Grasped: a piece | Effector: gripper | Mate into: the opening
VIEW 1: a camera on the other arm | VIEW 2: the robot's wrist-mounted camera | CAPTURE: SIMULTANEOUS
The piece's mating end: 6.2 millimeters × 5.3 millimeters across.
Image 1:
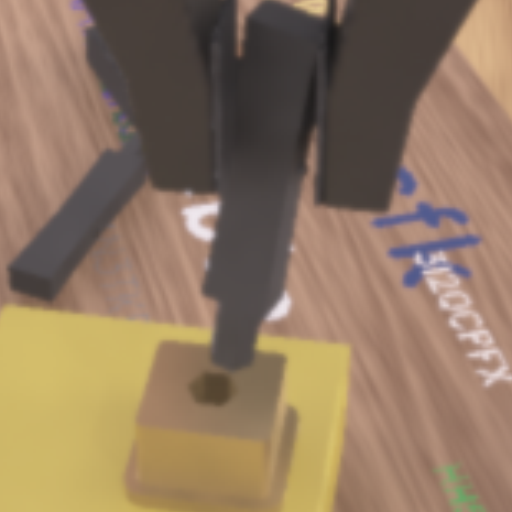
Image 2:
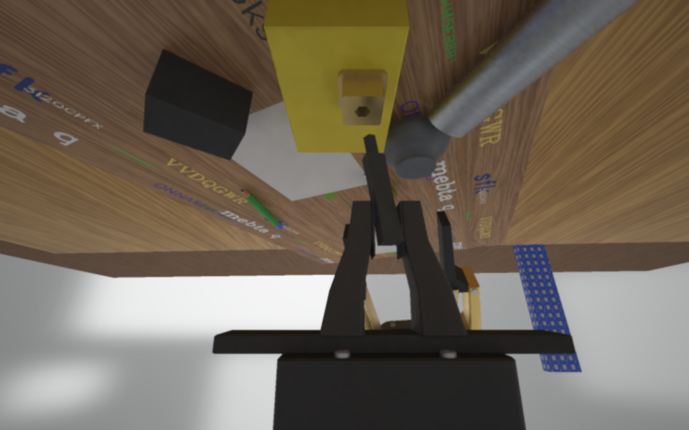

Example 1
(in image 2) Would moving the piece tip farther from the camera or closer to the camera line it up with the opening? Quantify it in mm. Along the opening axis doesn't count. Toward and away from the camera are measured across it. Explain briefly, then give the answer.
Image 2: tip at (369, 138), opening at (362, 111)
Image 1: tip at (230, 356), opening at (212, 388)
Let g be the gap along the axis, d the offset away from image 2's camera, and s the offset to the right in image 2
s ≈ 2.7 mm
In image 2 it looks 11.2 mm out along the axis: 0.72 g + 0.7 d - 0.01 s = 11.2
In image 1 it looks 4.1 mm out along the axis: 0.72 g - 0.69 d - 0.06 s = 4.1
Solving: g = 10.7 mm, d = 5.0 mm
=> 5.0 mm closer
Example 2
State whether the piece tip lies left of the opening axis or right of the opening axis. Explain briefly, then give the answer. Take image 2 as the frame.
Tip at (369, 138), opening at (362, 111)
Gap along the axis ≈ 10.8 mm
Pushed straight in, it lands at (368, 119)
Its miss has a component of 5.9 px right
Scale that way ≈ 2.2 px/mm
Offset = 5.9 / 2.2 = 2.7 mm
=> right
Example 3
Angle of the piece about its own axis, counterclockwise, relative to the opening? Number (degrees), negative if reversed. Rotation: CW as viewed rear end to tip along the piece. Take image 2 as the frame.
-18
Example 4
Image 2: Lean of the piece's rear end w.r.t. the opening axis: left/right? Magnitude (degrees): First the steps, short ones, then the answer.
Tip at (369, 138)
30 mm back along its center line: (381, 196)
If it were straight, that would be at (371, 197)
The difference has a component of 9.7 px right
At about 2.48 px/mm, that's 9.7 / 2.48 = 3.9 mm
Its rear end leans asin(3.9 / 30) = 7° that way, so its tip points left
=> 7 degrees right
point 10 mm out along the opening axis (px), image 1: (212, 333)
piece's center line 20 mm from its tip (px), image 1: (253, 234)
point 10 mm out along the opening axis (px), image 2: (363, 129)
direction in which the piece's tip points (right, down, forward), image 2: [-0.13, -0.91, 0.40]
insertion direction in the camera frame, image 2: [0.00, -0.92, 0.39]
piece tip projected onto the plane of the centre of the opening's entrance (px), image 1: (230, 416)
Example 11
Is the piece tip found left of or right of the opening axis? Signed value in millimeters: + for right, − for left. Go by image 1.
2.3
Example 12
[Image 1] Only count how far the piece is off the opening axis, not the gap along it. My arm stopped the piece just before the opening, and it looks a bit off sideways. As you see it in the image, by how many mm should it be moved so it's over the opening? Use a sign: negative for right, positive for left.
+2.3 mm
